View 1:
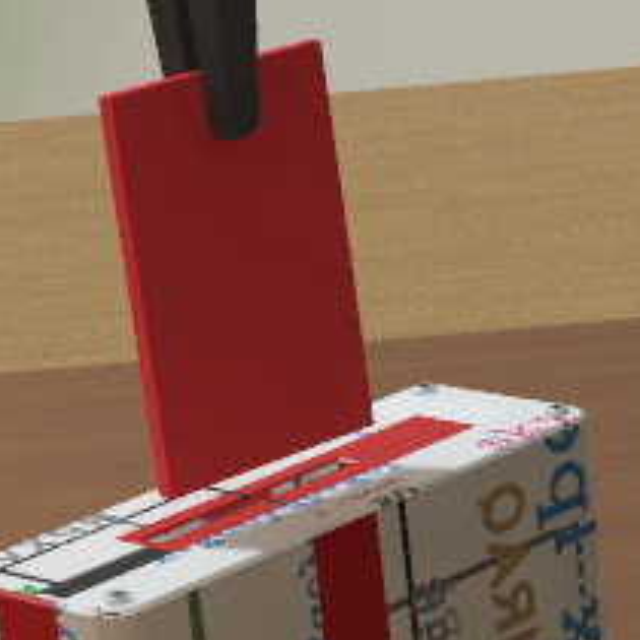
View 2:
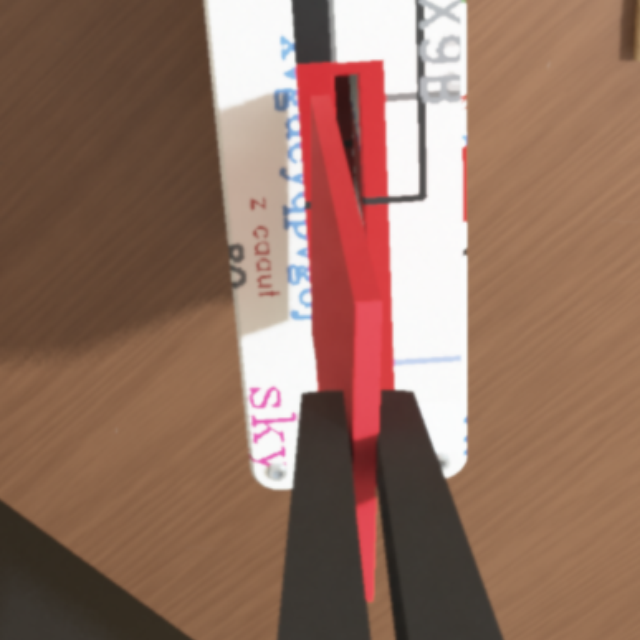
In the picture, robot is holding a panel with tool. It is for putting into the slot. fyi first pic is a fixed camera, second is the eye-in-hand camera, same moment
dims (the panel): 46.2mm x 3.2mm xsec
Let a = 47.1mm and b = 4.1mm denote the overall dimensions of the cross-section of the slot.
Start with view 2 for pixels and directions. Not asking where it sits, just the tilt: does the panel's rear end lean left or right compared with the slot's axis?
Right
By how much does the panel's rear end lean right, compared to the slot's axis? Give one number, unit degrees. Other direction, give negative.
2
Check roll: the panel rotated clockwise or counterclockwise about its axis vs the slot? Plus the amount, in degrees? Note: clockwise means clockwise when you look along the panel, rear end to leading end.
3° clockwise
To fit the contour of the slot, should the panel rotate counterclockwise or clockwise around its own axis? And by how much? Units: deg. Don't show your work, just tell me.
3° counterclockwise
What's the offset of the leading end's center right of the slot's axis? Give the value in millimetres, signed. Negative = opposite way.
-6
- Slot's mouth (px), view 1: (251, 499)
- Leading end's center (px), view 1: (269, 460)
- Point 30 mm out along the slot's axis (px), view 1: (231, 332)
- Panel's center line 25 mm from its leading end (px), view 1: (249, 320)
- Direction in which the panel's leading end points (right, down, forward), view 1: [0.12, 0.97, 0.23]
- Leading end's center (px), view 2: (319, 218)
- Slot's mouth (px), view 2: (351, 198)
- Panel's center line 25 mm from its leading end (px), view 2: (332, 288)
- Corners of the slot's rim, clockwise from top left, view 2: (333, 76), (357, 75), (367, 308), (346, 309)
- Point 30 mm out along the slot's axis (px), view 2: (363, 278)
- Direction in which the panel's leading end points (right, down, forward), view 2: [-0.06, -0.43, 0.90]
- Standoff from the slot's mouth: 8 mm
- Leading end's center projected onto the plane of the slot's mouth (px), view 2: (317, 199)
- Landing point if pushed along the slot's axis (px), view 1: (275, 504)
